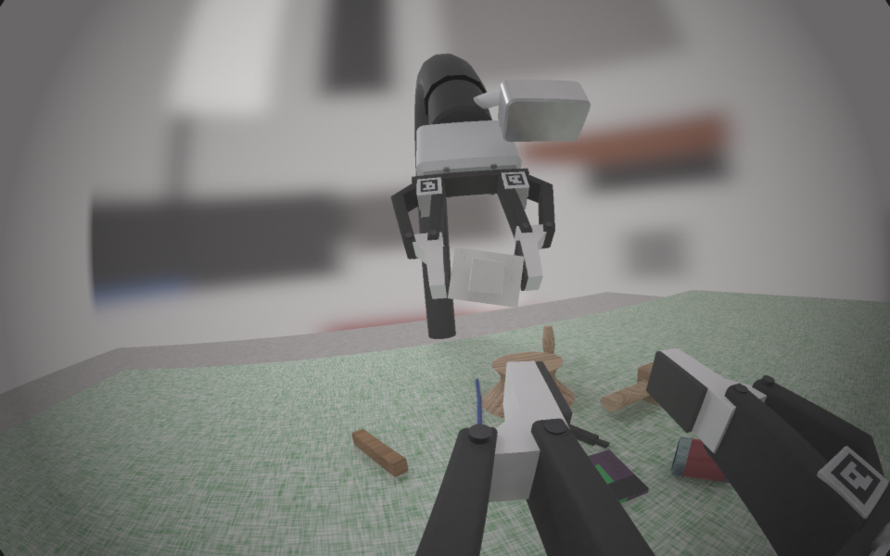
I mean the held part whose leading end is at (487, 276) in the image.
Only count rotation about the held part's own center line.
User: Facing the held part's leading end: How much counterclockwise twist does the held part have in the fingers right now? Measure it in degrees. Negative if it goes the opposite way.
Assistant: -12.7
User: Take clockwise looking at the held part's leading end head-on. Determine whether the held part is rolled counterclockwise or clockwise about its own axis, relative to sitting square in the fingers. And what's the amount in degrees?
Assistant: Clockwise, 12.7°
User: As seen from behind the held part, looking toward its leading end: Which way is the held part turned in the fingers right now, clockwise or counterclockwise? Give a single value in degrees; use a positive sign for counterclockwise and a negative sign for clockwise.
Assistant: 12.7
